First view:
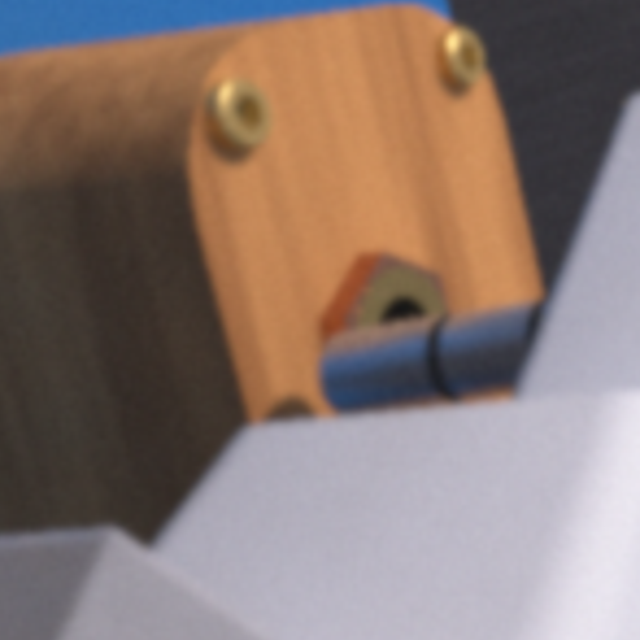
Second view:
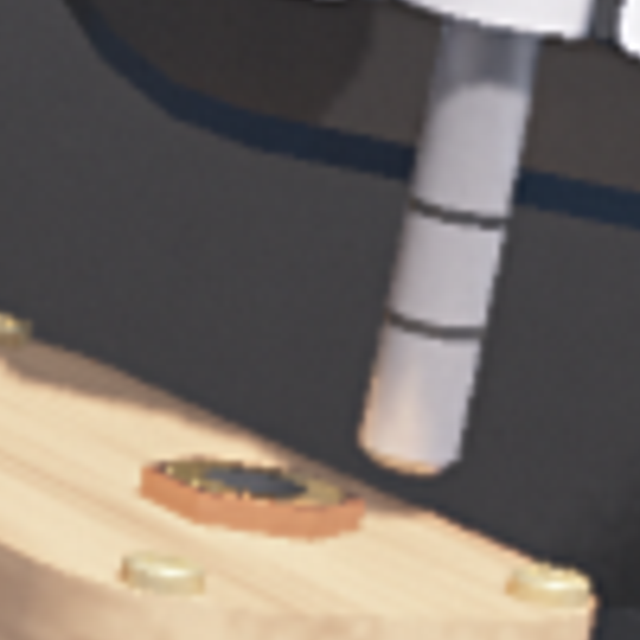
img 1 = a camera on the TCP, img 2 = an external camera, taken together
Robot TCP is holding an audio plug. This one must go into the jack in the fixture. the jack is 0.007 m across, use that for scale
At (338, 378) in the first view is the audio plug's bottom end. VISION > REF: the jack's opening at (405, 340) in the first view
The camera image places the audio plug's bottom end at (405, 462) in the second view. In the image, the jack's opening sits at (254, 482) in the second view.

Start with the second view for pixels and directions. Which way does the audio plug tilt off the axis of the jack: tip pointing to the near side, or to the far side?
far side
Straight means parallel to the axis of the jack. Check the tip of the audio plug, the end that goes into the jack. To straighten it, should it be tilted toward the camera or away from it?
Toward the camera
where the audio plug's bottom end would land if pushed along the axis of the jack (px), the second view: (400, 490)
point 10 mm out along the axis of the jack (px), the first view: (525, 328)
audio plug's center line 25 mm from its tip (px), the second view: (482, 86)
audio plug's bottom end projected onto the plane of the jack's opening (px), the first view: (313, 380)
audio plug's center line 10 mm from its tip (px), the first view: (466, 356)
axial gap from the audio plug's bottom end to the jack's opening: 1.9 mm
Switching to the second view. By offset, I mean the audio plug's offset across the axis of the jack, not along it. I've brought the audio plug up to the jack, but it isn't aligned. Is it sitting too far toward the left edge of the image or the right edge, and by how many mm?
The right edge, 9.4 mm
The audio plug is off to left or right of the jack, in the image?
Right
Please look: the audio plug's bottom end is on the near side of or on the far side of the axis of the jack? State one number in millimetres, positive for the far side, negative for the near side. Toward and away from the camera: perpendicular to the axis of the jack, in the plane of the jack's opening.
5.6
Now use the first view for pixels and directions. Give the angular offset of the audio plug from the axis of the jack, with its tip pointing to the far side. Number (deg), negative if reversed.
0.5
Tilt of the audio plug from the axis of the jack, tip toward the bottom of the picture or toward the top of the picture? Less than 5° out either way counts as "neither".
neither
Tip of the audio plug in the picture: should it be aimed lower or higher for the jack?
higher
